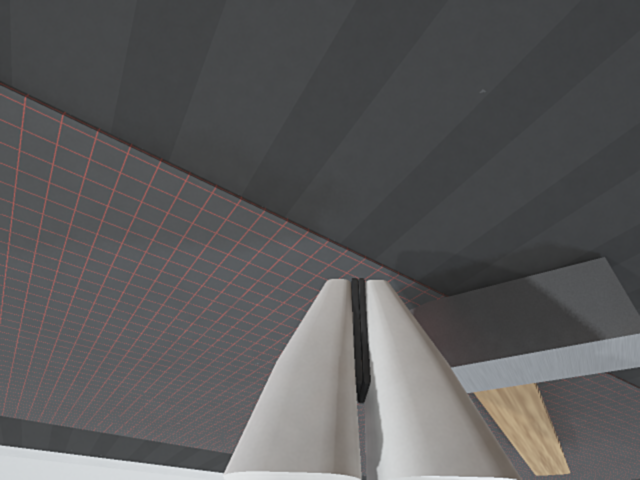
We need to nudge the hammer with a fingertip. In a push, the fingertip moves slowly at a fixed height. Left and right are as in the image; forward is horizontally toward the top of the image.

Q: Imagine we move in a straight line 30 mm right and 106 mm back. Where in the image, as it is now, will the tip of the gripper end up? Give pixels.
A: [400, 409]

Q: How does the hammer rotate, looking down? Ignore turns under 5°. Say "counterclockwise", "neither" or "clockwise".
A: counterclockwise

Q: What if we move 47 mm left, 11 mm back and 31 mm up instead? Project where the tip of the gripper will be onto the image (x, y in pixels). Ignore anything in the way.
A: [181, 409]

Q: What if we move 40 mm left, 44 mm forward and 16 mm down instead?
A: [199, 130]

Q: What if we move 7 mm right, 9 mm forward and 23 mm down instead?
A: [377, 215]

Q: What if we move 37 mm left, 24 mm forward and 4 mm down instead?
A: [218, 225]

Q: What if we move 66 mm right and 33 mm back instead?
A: [534, 346]

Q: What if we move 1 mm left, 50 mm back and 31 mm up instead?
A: [345, 450]
